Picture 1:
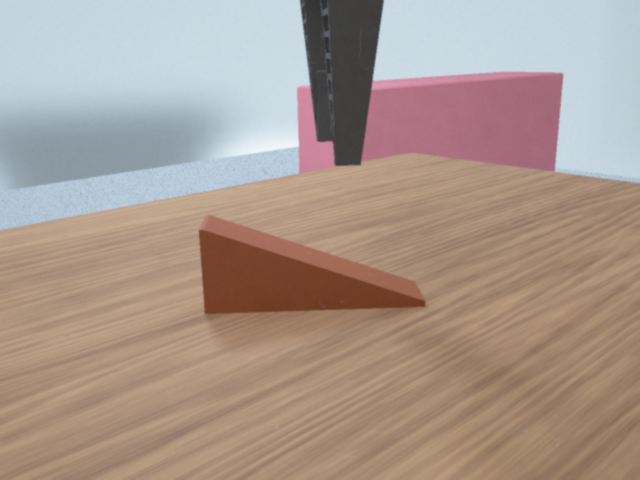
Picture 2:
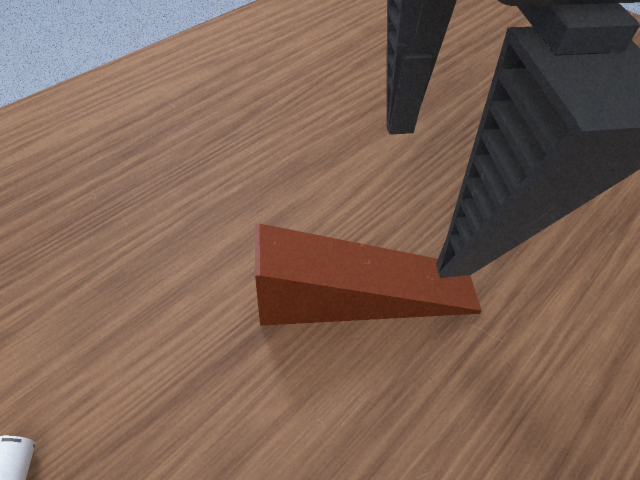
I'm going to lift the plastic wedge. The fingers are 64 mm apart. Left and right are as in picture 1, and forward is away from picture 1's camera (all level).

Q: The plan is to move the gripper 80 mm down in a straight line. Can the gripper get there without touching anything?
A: No.
